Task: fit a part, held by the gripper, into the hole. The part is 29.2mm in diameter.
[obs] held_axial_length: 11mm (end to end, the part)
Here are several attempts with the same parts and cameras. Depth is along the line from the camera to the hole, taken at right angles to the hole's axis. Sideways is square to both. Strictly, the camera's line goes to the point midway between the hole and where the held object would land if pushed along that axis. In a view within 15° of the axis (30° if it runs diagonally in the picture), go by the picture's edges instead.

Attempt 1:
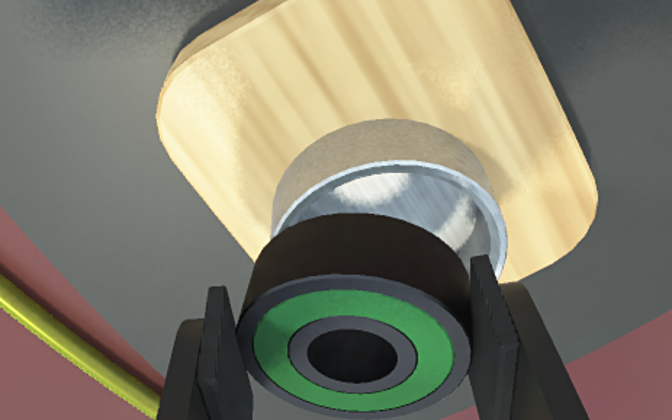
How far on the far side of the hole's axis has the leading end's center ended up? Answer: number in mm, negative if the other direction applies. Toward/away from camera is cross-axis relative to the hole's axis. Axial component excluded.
-1.2
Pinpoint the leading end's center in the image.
[360, 294]
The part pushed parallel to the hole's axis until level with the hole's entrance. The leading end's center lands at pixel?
[357, 261]

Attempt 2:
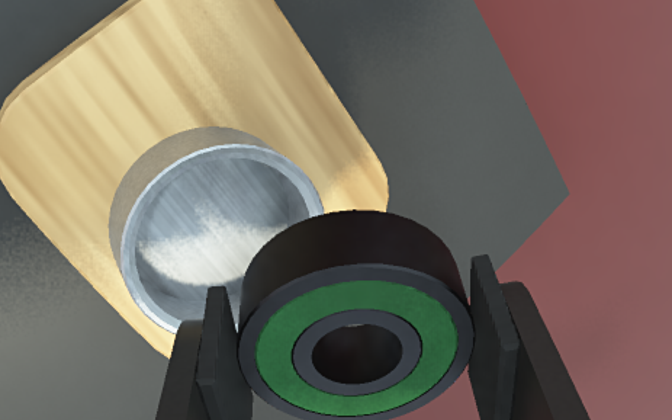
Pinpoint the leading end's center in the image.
[351, 297]
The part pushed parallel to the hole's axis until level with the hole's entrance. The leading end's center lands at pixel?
[283, 234]

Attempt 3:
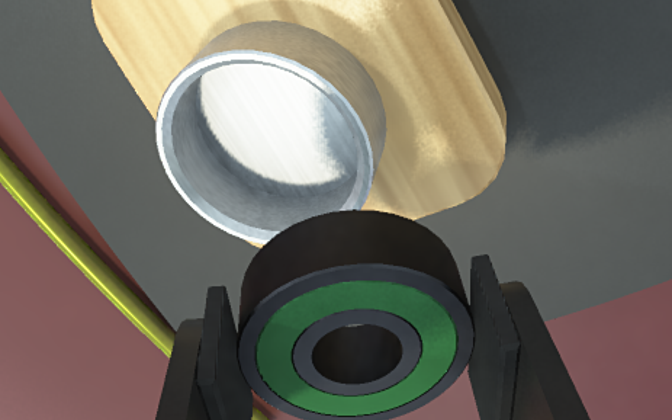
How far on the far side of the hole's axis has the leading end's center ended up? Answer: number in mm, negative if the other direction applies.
3.7
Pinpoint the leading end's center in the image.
[351, 297]
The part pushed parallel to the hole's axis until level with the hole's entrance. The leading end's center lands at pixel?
[373, 228]

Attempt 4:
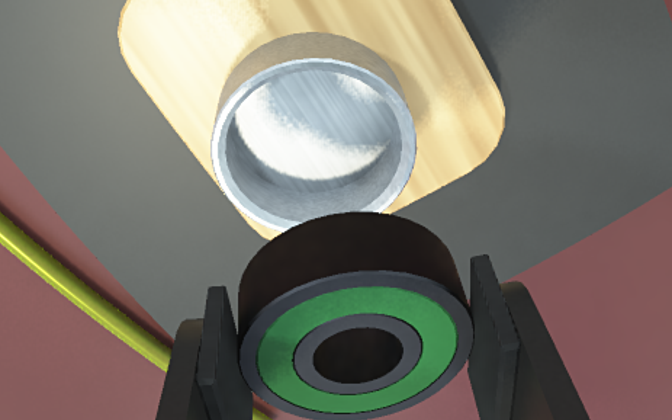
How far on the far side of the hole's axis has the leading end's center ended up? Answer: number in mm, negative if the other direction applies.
4.7
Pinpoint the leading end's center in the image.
[348, 295]
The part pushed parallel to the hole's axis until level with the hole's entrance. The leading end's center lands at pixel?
[335, 177]

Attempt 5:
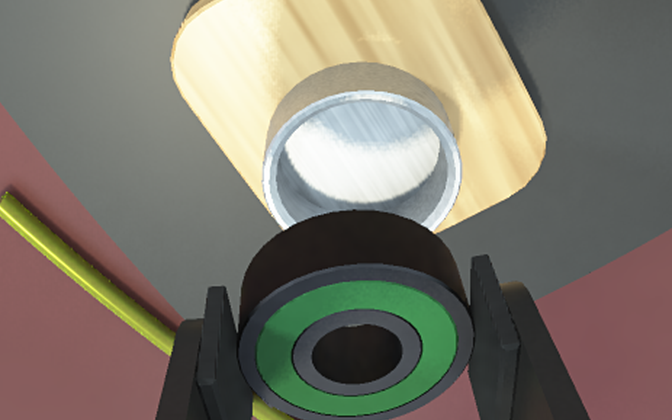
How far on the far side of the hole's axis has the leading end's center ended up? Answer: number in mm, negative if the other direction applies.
-1.5
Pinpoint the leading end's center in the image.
[351, 297]
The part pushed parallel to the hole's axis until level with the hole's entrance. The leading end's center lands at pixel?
[344, 176]

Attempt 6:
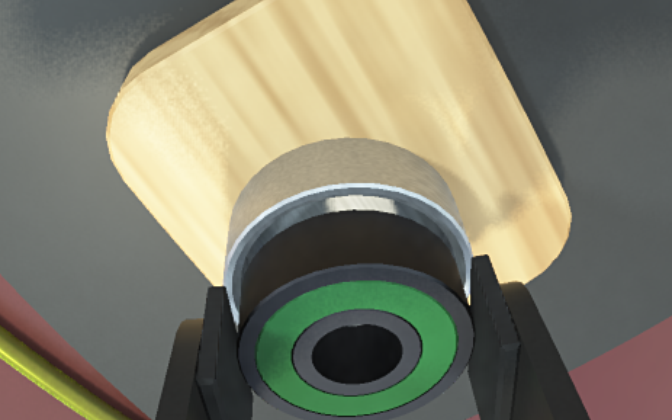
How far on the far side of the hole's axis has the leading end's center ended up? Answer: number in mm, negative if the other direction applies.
0.0
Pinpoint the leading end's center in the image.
[351, 297]
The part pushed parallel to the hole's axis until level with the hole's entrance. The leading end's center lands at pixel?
[350, 289]
